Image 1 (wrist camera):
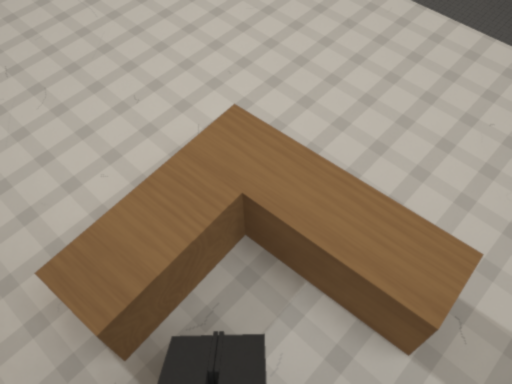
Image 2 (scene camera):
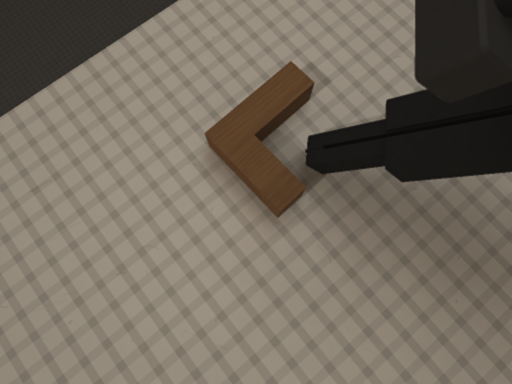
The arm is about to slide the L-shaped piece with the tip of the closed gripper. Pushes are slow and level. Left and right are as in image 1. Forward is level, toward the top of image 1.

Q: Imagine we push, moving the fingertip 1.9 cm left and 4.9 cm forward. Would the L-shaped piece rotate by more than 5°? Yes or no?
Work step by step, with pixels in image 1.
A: The push goes from (220, 368) to (166, 199).
In image 1, it goes mostly up.
The center of mass is at (255, 231).
The push's line passes left of the center of mass.
Pushing up, left of the center of mass, turns it clockwise.
Answer: Yes
